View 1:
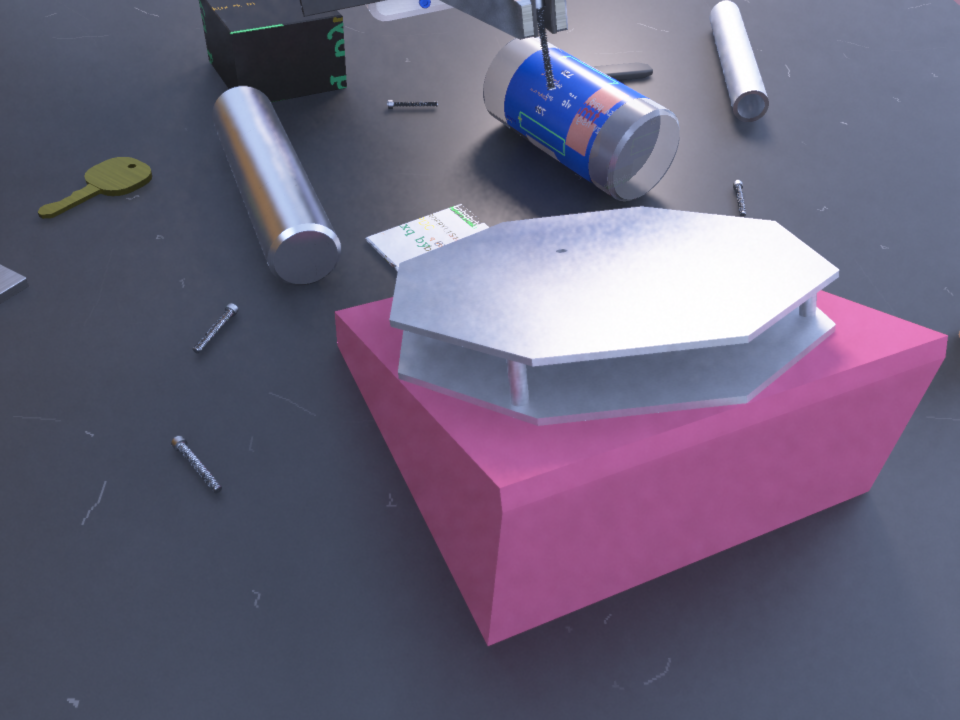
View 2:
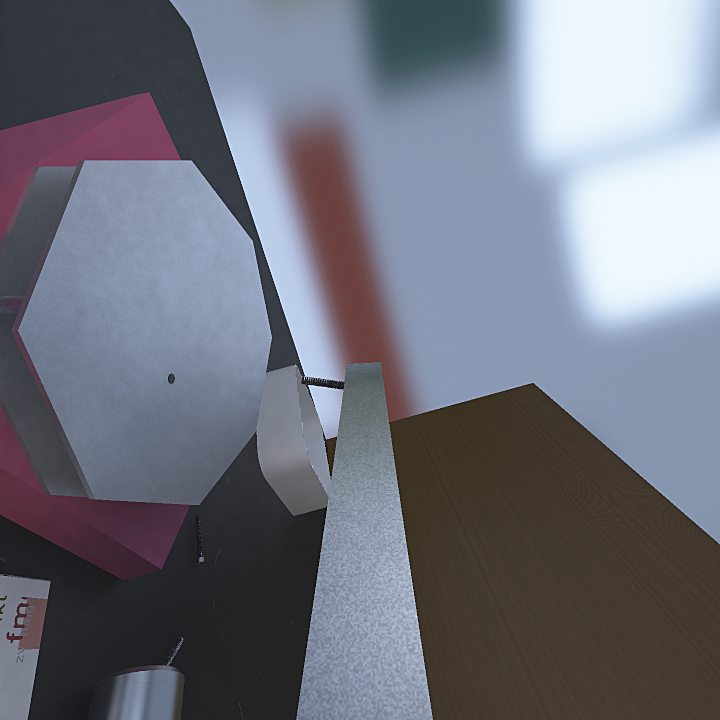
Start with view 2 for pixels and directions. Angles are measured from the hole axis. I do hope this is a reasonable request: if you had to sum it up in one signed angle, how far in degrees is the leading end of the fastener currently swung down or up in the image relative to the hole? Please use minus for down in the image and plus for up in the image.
+6.4°

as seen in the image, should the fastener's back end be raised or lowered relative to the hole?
it should be raised.

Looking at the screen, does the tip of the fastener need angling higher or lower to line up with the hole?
Lower
